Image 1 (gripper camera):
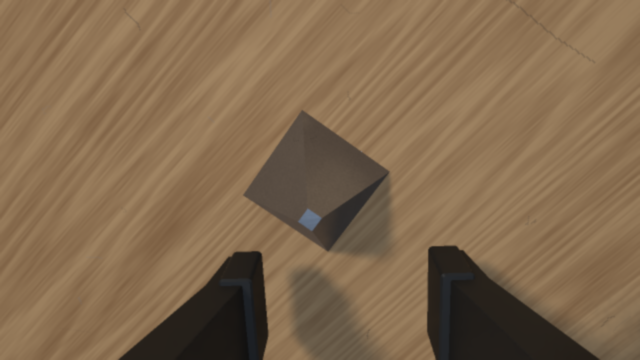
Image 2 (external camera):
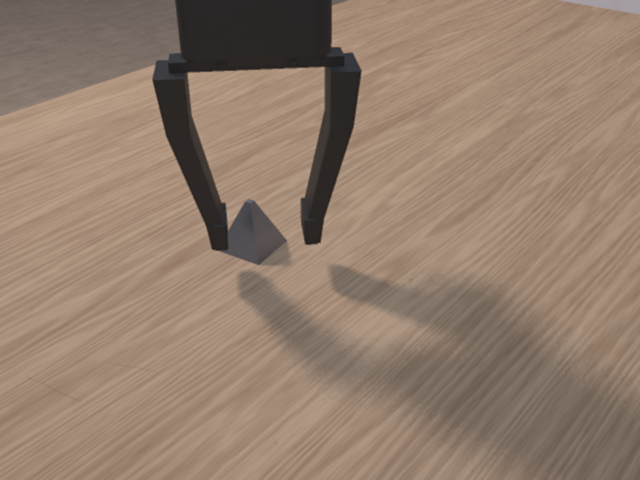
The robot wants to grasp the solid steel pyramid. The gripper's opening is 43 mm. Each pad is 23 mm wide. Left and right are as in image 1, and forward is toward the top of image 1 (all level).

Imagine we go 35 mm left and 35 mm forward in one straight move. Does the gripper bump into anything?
Yes
